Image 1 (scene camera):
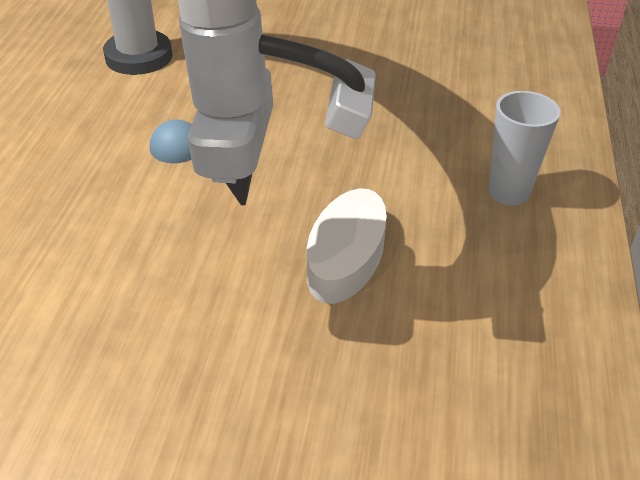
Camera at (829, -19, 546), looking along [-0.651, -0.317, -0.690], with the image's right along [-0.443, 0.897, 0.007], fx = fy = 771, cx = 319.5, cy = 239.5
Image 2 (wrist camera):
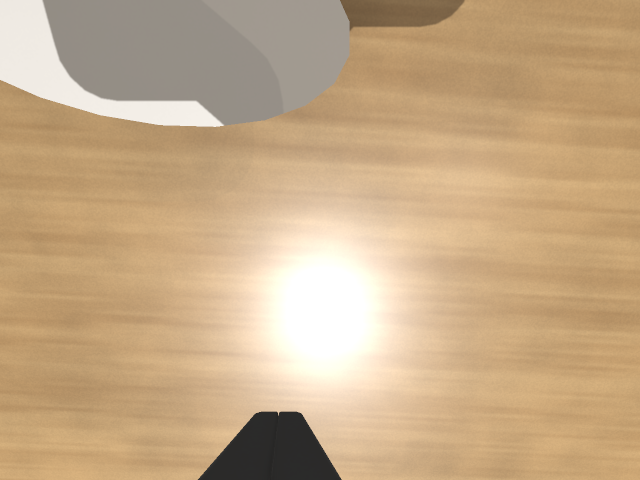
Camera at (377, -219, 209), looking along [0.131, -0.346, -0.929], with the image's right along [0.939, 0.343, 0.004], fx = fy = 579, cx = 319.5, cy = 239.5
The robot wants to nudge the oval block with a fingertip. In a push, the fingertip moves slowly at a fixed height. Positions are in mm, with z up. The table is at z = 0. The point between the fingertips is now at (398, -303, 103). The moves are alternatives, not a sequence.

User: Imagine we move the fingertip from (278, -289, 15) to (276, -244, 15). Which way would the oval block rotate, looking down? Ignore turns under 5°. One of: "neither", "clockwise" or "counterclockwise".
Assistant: clockwise

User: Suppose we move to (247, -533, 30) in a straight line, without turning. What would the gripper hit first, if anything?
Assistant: Nothing

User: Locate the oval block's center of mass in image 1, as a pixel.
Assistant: (346, 243)
